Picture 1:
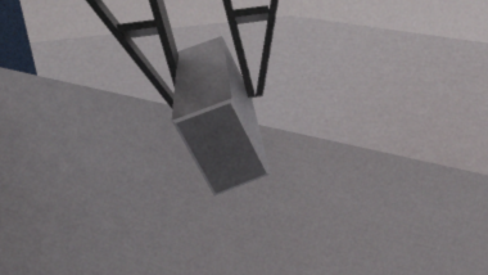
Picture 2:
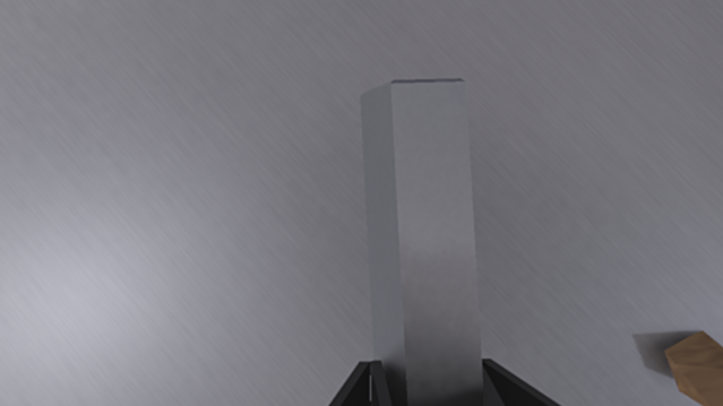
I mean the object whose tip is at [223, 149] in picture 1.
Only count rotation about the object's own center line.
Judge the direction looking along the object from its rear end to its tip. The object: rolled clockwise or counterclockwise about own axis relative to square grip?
Clockwise
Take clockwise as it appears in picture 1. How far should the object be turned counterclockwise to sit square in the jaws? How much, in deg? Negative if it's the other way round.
-11
